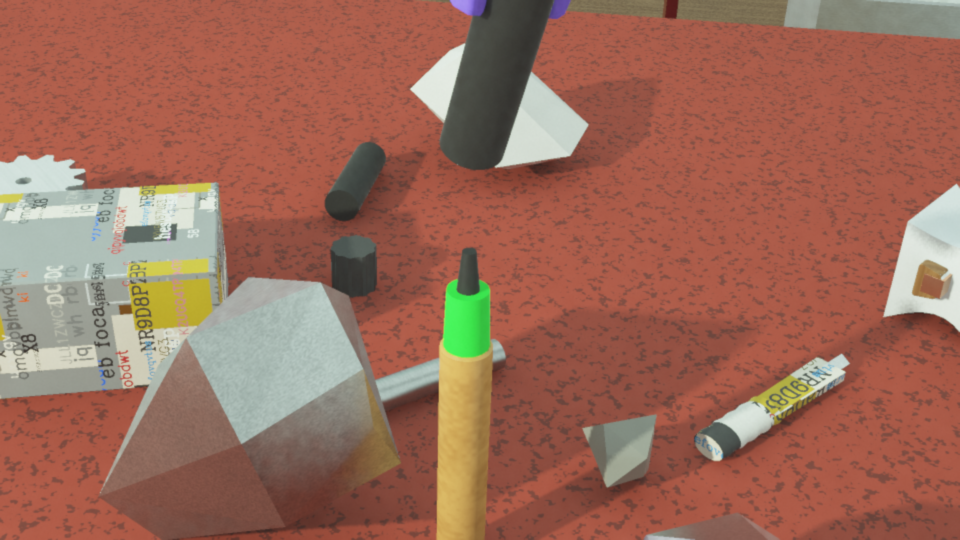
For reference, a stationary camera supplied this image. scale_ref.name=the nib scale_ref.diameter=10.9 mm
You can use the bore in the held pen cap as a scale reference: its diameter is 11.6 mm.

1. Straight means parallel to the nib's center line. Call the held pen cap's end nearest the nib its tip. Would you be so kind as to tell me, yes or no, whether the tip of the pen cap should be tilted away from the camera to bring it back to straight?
No
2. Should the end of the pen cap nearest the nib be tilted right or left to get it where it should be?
right
